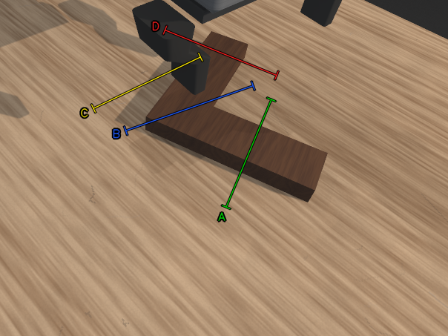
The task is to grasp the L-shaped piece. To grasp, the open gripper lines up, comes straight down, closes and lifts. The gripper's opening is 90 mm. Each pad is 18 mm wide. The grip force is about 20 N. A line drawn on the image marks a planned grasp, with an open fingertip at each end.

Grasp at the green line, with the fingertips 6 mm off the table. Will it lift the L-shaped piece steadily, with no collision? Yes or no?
Yes
